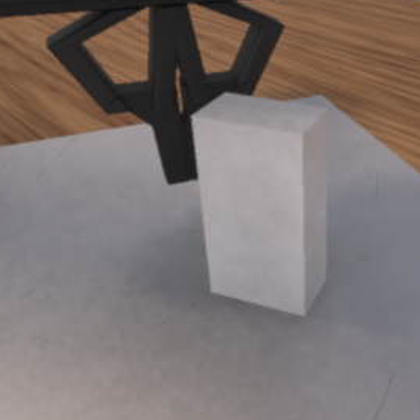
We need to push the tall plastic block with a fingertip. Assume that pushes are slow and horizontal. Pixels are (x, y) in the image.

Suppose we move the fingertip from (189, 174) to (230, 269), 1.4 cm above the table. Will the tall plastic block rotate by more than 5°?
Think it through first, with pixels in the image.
In the image, it goes mostly down.
The center of mass is at (265, 206). Projected to the push's height, it's at (267, 250).
The push's line passes left of the center of mass.
Pushing down, left of the center of mass, turns it counterclockwise.
Answer: Yes.
